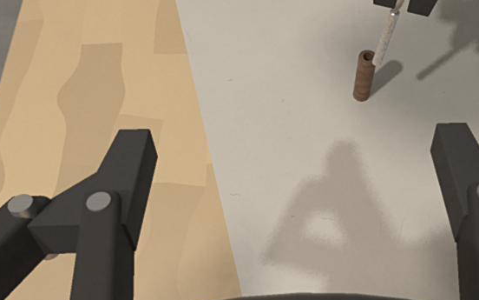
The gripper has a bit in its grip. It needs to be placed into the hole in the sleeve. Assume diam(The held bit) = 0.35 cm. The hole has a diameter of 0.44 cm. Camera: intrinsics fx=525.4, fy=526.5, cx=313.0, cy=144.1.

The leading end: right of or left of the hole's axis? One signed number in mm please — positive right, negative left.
+3.9

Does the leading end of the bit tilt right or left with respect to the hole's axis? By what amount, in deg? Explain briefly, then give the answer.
Leading end at (376, 63)
30 mm back along its center line: (396, 7)
If it were straight, that would be at (387, 10)
The difference has a component of 8.6 px right
At about 2.98 px/mm, that's 8.6 / 2.98 = 2.9 mm
Its upper end leans asin(2.9 / 30) = 6° that way, so its leading end points left
Answer: left, 6 deg

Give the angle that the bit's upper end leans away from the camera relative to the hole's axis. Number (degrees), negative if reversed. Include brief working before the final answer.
Leading end at (376, 63)
30 mm back along its center line: (396, 7)
If it were straight, that would be at (387, 10)
The difference has a component of 5.1 px farther from the camera
At about 2.27 px/mm, that's 5.1 / 2.27 = 2.2 mm
Its upper end leans asin(2.2 / 30) = 4° that way, so its leading end points closer to the camera
Answer: +4

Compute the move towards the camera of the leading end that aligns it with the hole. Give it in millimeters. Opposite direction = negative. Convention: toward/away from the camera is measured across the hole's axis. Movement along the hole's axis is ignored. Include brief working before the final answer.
Leading end at (376, 63), hole at (368, 56)
Gap along the axis ≈ 17.3 mm
Pushed straight in, it lands at (371, 87)
Its miss has a component of 29.8 px closer to the camera
Scale that way ≈ 1.95 px/mm
Offset = 29.8 / 1.95 = 15.3 mm
Answer: -15.3

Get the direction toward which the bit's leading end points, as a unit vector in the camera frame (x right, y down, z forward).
[-0.13, 0.50, 0.86]
